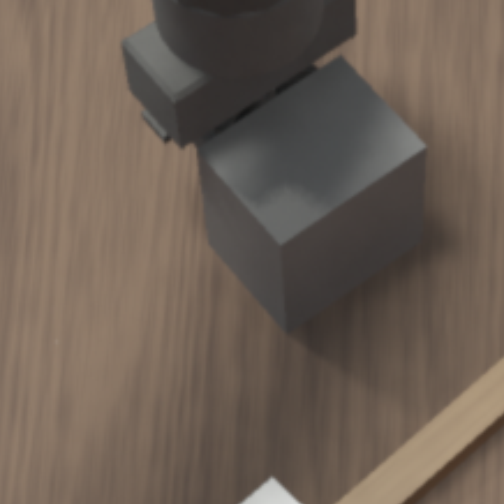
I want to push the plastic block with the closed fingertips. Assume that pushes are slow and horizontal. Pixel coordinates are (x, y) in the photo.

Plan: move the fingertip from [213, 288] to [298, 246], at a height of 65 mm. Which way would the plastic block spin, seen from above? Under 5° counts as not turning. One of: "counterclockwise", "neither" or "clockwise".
counterclockwise
